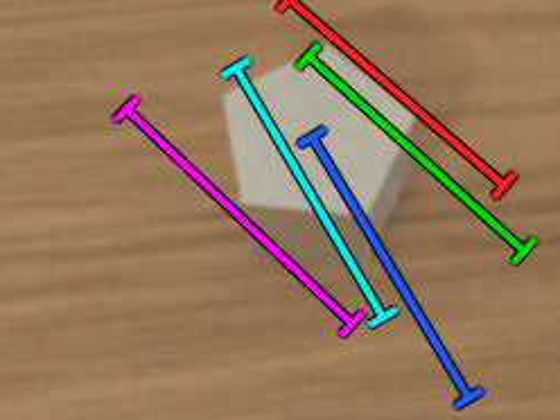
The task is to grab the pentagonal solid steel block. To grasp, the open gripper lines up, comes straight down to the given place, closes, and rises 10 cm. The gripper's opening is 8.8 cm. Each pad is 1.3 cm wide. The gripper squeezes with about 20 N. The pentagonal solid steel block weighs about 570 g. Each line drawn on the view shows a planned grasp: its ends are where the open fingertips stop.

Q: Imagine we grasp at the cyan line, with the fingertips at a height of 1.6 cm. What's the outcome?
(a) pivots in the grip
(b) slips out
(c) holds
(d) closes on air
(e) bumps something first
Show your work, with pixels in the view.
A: Open fingertips: (236, 67) and (382, 317)
Way in: clear.
The fingers overlap it by 2.4 cm from their tips.
Width at the pads: 4.9 cm
Once gripped, the pads press on it head-on.
Weight: about 570 g
Center of mass: (315, 164), 0.6 cm horizontally from the middle of where it's gripped
The pads can hold that.
Answer: c
